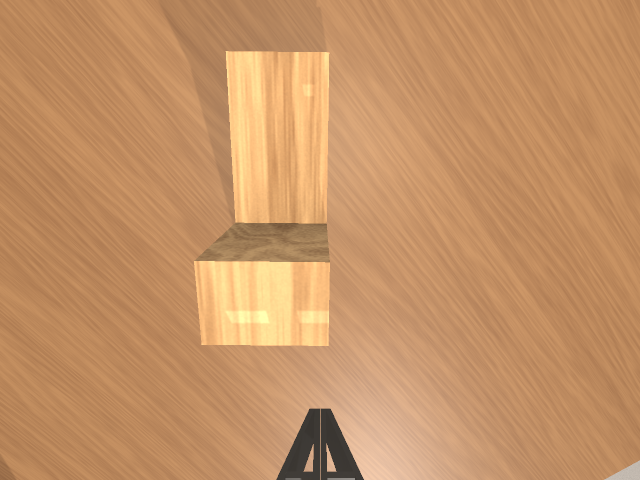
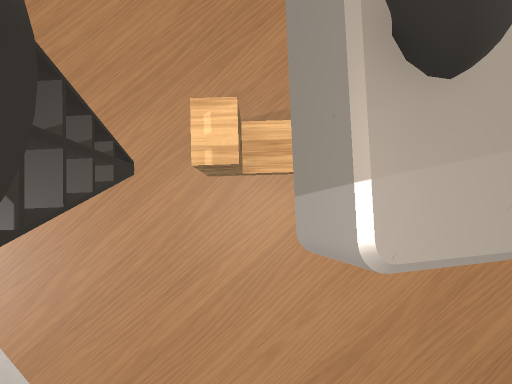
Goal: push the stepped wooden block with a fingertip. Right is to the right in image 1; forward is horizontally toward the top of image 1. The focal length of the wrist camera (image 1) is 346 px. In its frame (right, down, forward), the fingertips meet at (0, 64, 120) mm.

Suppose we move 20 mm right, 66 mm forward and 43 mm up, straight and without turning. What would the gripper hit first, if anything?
Nothing

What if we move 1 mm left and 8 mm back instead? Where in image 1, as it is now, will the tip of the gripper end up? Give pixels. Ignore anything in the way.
(316, 442)
